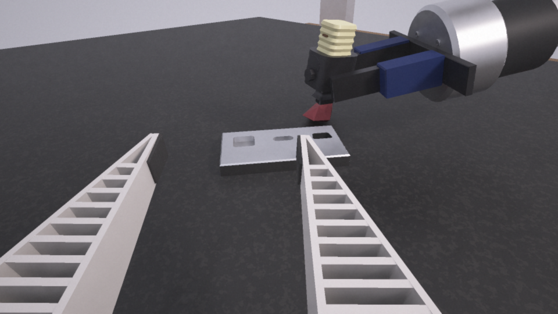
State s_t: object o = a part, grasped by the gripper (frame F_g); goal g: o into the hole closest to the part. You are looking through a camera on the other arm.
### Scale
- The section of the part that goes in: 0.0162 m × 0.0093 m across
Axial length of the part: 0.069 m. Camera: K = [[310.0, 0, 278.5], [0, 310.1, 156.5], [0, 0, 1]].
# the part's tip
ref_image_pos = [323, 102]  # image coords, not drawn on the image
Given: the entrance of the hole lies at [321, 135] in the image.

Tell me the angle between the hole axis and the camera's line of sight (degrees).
62.7
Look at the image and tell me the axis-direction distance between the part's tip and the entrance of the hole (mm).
31.1
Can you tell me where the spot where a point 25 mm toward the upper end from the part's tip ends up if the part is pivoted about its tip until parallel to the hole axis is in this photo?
[325, 75]
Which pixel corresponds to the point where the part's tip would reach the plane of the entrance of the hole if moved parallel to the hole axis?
[321, 132]
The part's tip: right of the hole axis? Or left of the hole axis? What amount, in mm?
0.0 mm
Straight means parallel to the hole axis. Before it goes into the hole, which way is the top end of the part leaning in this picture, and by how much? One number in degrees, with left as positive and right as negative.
-7.2°
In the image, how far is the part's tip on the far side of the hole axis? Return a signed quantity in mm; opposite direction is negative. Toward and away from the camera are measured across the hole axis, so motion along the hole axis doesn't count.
6.6
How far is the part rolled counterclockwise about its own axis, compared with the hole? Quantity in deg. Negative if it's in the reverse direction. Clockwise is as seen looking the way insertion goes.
21.9
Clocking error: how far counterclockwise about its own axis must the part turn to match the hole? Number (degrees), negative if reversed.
-21.9
